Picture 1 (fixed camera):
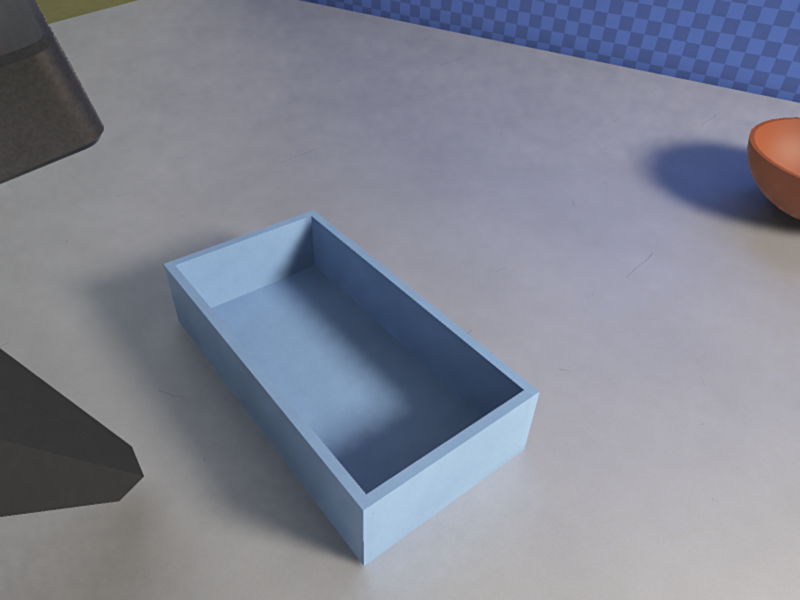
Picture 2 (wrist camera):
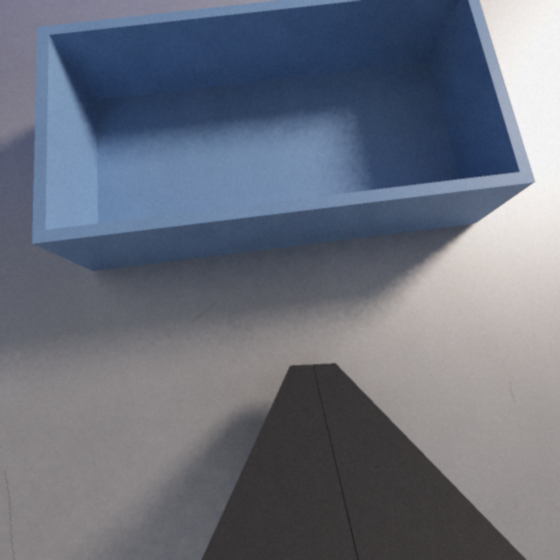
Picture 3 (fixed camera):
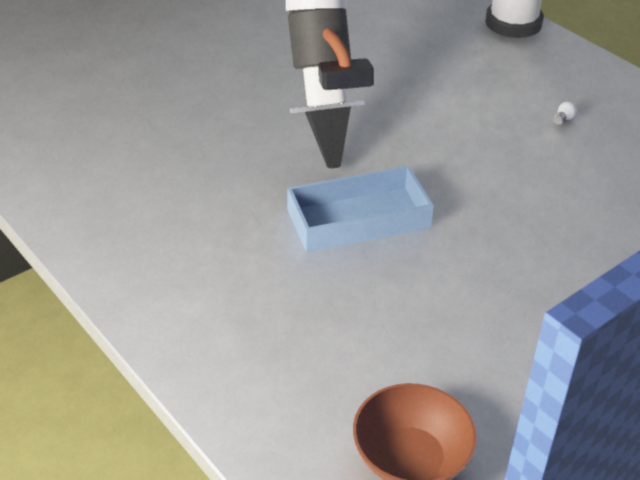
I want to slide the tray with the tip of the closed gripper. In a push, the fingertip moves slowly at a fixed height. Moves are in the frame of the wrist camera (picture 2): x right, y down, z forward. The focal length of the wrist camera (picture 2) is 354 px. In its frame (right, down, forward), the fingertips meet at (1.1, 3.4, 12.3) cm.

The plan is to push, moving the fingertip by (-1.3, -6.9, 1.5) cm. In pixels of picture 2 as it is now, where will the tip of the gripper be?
(276, 190)

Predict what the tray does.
It slides along with almost no turn.

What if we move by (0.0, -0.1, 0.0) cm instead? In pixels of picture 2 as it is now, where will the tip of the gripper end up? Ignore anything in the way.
(312, 374)

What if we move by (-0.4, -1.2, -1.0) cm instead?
(301, 348)
